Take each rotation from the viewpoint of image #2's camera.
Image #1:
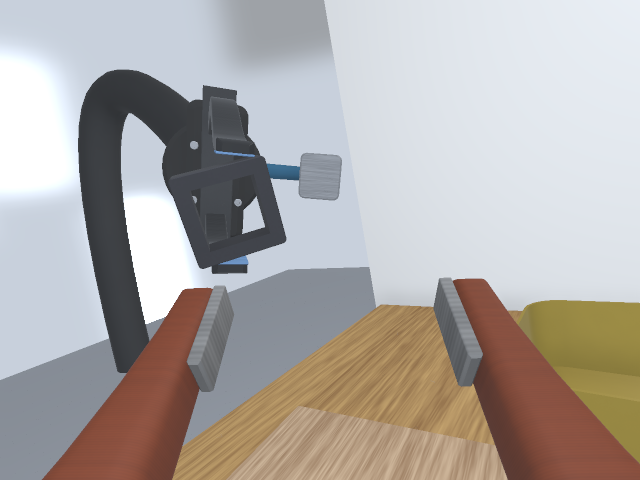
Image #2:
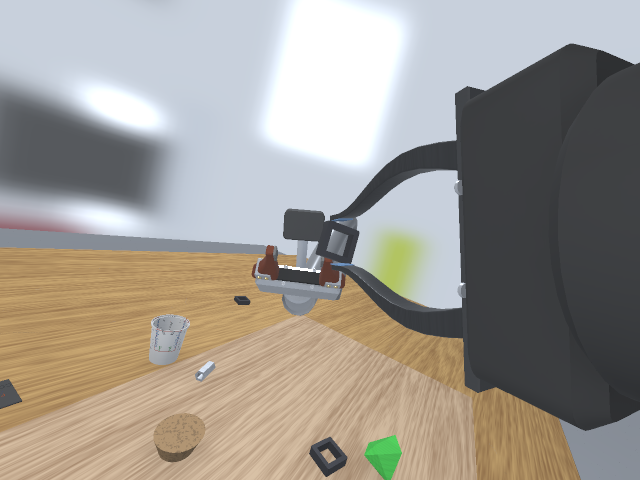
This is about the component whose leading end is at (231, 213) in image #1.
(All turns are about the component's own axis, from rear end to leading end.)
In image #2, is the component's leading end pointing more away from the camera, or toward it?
away
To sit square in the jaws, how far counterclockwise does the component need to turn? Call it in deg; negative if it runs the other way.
19.4
